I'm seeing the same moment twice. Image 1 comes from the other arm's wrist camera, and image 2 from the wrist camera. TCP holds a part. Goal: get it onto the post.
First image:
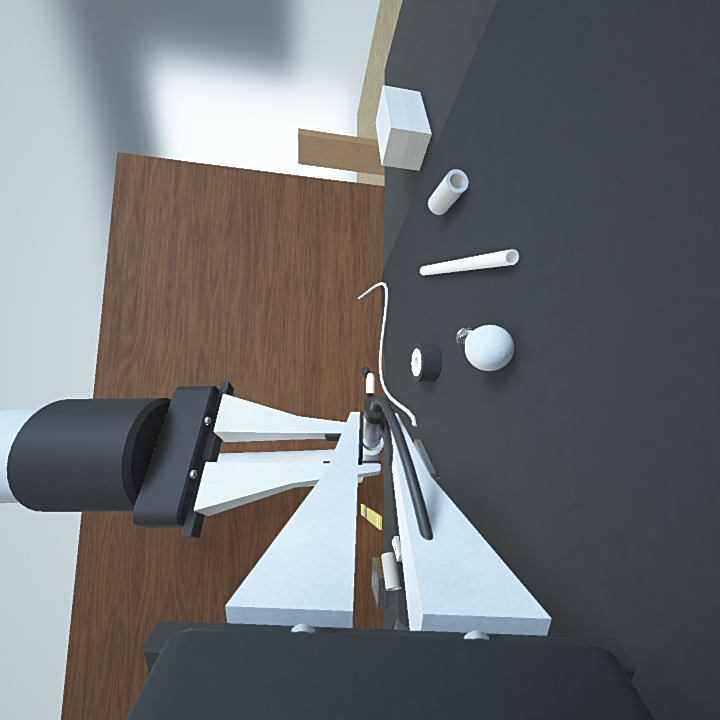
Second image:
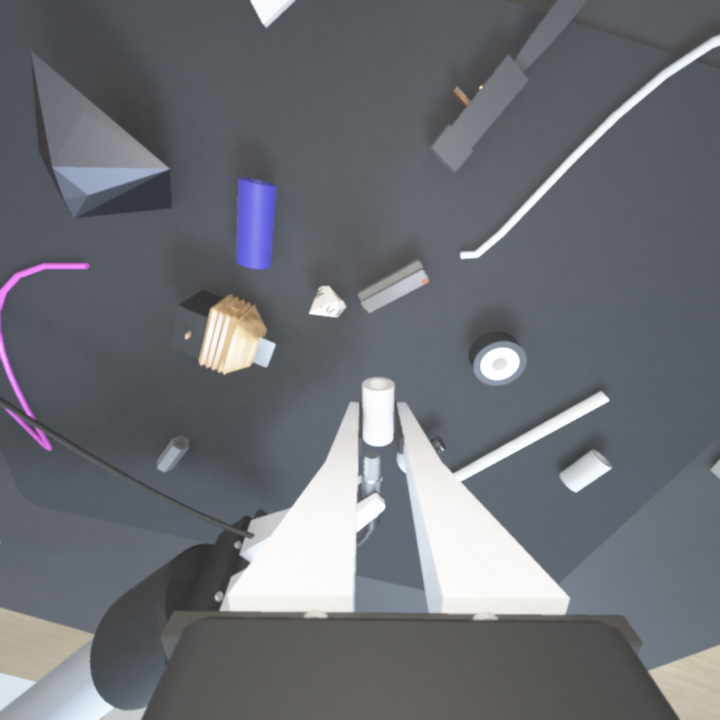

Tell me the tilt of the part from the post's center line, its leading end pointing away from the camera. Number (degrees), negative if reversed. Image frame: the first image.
1
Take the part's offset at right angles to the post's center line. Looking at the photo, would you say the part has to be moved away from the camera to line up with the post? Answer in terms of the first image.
No
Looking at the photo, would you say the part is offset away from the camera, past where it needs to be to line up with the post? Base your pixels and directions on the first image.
Yes
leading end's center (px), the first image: (370,442)
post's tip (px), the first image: (371,441)
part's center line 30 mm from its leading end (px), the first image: (368,457)
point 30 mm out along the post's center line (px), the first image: (369,456)
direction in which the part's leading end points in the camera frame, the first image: [0.02, -0.56, -0.83]
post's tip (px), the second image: (371,454)
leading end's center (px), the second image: (378,437)
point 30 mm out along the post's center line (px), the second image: (372,405)
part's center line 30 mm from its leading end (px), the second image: (378,386)
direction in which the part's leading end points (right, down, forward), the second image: [0.02, 0.93, 0.37]
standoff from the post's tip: 11.0 mm
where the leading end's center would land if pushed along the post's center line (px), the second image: (377,454)
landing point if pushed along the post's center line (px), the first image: (371,436)
